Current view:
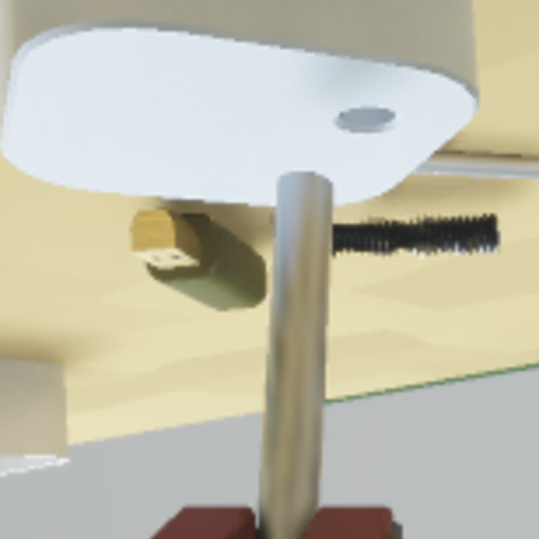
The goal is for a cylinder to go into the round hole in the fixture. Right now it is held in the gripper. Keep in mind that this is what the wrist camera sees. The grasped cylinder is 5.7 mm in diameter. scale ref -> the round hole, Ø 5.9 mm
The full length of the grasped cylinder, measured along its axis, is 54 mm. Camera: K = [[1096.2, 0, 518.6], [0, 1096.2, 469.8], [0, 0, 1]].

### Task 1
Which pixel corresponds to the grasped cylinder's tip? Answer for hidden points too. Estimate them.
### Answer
(305, 185)
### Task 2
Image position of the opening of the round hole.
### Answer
(368, 120)
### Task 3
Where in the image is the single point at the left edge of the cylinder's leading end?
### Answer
(277, 183)
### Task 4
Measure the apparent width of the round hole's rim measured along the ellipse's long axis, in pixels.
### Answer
58
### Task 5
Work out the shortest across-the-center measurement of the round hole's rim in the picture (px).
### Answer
22
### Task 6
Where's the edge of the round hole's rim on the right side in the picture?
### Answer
(396, 120)
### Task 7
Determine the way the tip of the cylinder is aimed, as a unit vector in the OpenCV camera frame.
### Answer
[0.00, -0.97, 0.25]
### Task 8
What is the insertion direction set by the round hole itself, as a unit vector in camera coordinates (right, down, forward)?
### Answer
[-0.07, -1.00, 0.06]
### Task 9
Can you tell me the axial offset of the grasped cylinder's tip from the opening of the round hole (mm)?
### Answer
7.1
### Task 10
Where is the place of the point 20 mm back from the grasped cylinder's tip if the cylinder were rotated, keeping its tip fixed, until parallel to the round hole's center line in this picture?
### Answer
(317, 381)
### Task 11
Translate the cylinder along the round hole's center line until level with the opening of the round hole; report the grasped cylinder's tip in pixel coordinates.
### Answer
(301, 116)
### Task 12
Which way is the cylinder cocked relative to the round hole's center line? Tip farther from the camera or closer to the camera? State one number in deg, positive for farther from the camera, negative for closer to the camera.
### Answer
10
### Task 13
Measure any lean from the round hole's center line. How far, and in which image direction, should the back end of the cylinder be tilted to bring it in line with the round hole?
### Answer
5° to the right
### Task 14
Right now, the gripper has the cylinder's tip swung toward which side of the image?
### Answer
Right
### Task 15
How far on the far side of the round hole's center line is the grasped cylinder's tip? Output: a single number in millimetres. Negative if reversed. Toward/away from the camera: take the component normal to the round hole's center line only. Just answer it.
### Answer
-1.4
